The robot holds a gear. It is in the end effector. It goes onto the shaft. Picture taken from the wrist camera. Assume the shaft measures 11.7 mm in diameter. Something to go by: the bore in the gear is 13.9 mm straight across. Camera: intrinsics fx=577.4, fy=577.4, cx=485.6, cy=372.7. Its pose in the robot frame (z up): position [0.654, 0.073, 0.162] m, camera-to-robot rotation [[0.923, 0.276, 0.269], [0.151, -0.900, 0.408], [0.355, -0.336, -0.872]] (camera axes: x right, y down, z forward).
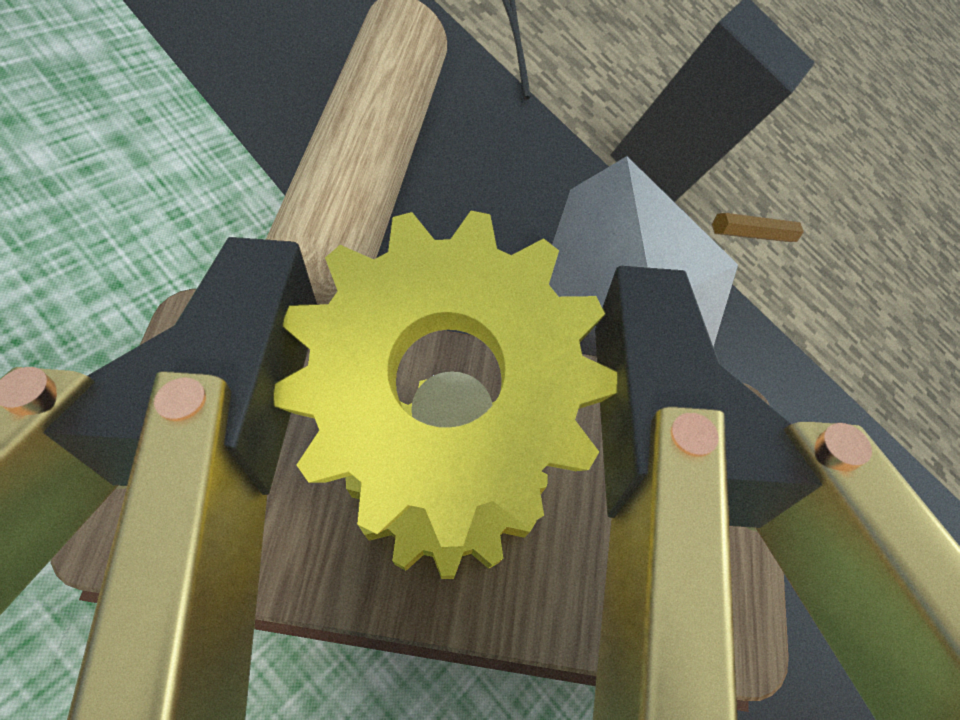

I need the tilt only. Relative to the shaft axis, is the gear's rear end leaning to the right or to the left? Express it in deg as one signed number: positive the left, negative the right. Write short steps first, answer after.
Leading end at [448, 380]
10 mm back along its center line: [445, 365]
If it were straight, that would be at [450, 347]
The difference has a component of 3.4 px to the left
At about 8.72 px/mm, that's 3.4 / 8.72 = 0.4 mm
Its rear end leans asin(0.4 / 10) = 2° that way, so its leading end points to the right
=> 2
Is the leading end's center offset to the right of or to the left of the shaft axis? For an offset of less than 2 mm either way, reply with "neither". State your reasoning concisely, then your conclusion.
Leading end at [448, 380], shaft at [452, 408]
Gap along the axis ≈ 8.6 mm
Pushed straight on, it lands at [447, 403]
Its miss has a component of 4.9 px to the left
Scale that way ≈ 6.92 px/mm
Offset = 4.9 / 6.92 = 0.7 mm
=> neither
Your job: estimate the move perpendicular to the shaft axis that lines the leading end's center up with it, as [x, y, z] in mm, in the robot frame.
[0.8, -0.6, 0.2]
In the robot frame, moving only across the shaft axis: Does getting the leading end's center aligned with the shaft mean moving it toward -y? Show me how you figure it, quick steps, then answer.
Move to the right ≈ 0.7 mm, along [0.95, 0.12, 0.28]
Move further from the camera ≈ -0.7 mm, along [-0.12, 0.99, -0.03]
y: 0.7 × 0.12 + -0.7 × 0.99 = -0.6 mm
=> yes
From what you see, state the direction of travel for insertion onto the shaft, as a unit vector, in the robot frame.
[0.28, 0.00, -0.96]
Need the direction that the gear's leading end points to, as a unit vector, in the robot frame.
[0.29, 0.23, -0.93]
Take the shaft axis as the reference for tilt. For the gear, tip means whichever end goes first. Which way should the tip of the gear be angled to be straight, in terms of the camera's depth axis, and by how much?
Toward the camera, 13°
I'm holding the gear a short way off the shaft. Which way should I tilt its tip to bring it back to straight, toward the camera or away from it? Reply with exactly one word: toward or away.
toward
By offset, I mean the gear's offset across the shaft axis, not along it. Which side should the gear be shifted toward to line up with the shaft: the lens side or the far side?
the lens side
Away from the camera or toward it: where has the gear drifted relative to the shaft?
Away from it
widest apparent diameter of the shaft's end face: 81 px
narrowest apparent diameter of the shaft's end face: 76 px
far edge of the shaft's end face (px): [454, 371]
